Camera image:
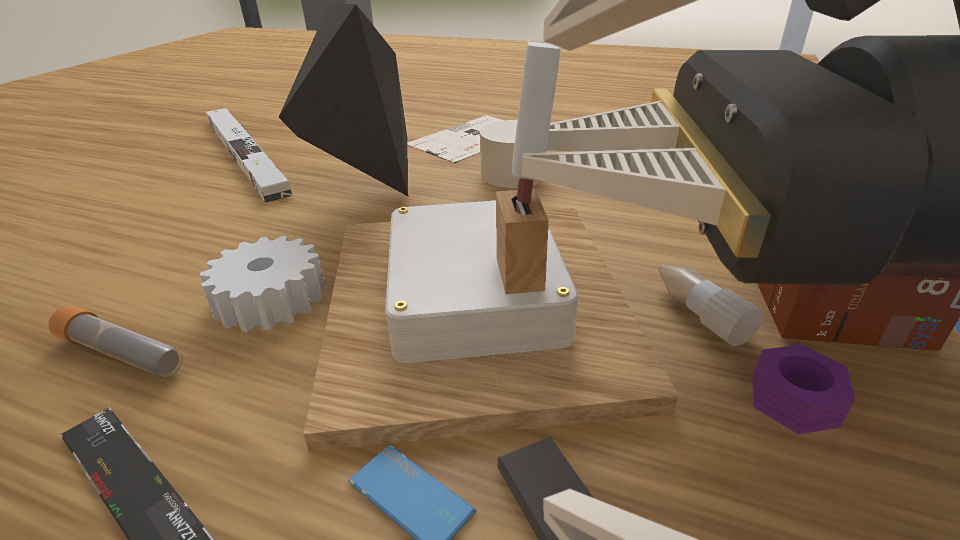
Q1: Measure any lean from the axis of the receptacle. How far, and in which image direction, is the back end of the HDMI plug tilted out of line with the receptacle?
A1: 6° to the right
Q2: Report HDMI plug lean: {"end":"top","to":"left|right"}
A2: {"end":"top","to":"right"}
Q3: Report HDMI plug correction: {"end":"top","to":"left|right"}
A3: {"end":"top","to":"left"}
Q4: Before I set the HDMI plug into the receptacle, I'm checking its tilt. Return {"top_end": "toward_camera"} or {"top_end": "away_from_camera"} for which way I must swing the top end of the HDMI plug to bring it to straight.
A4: {"top_end": "toward_camera"}
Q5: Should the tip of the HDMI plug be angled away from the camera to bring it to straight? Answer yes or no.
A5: yes
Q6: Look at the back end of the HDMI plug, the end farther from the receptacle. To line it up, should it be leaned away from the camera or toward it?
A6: Toward it
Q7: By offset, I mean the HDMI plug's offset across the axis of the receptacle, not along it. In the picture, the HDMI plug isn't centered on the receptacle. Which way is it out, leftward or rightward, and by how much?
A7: Rightward, 0.7 mm
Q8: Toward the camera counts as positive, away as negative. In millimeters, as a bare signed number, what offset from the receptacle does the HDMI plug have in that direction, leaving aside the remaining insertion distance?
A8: -3.9
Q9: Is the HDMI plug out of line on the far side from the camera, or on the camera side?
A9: On the far side from the camera, 3.9 mm.
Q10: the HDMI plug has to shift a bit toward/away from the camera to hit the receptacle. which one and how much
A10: toward, 3.9 mm
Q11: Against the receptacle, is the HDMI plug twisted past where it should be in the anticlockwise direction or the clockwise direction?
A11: clockwise
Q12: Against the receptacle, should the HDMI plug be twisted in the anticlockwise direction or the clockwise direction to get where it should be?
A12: anticlockwise
